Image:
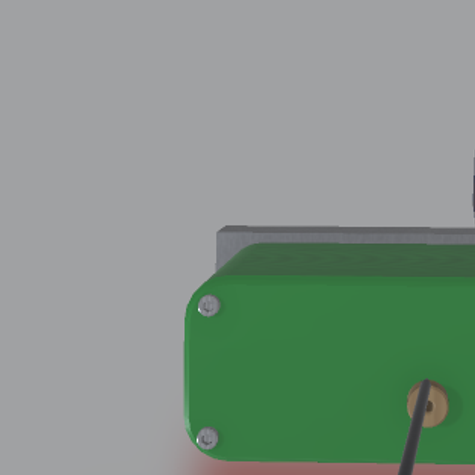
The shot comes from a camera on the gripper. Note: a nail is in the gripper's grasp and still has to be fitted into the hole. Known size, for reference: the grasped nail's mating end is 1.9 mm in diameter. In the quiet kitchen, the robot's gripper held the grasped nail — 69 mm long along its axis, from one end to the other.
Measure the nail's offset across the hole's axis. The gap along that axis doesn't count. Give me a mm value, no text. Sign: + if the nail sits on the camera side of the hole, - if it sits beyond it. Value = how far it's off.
9.6
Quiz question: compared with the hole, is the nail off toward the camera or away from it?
Toward it
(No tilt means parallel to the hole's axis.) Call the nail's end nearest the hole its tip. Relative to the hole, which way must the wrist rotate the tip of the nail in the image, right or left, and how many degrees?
Left, 6 degrees
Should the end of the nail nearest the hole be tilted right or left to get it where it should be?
left
